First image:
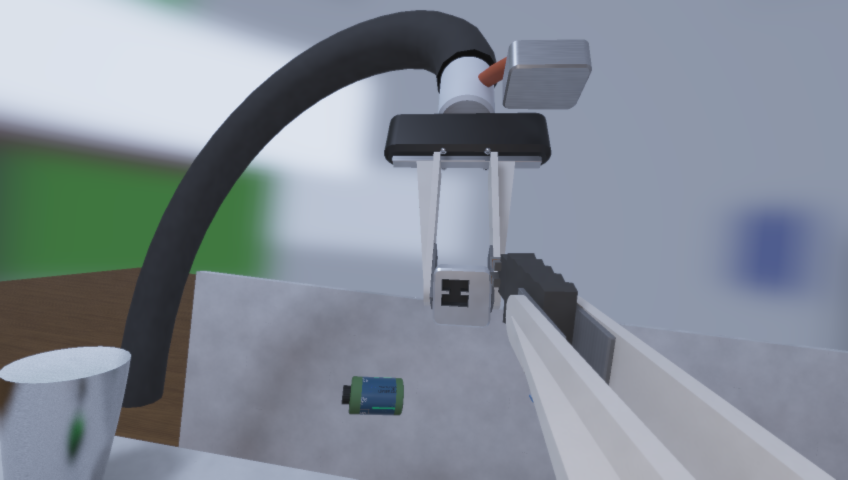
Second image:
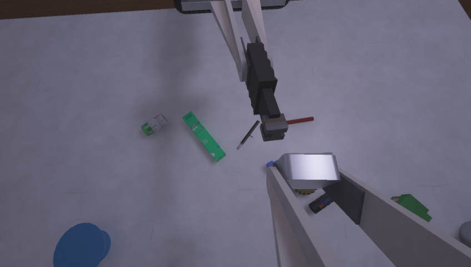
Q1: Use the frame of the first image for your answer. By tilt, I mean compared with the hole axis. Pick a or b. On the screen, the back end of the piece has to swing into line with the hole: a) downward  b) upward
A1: b

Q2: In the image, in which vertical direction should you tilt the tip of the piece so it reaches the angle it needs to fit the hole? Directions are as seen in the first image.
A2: Down

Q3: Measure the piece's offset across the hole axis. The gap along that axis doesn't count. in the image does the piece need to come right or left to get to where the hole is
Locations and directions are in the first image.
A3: left

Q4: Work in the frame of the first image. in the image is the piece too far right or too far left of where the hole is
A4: too far right

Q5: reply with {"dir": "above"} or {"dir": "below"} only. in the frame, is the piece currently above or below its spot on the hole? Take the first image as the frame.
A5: {"dir": "above"}

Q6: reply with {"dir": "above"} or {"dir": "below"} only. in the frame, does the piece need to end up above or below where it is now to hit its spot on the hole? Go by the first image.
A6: {"dir": "below"}

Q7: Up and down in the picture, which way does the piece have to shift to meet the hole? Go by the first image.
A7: Down

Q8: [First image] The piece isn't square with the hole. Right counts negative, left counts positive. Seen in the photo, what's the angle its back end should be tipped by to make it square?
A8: 8°

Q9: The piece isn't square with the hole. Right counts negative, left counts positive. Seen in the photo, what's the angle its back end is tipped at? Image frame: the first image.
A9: -8°

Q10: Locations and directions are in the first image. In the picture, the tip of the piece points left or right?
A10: left
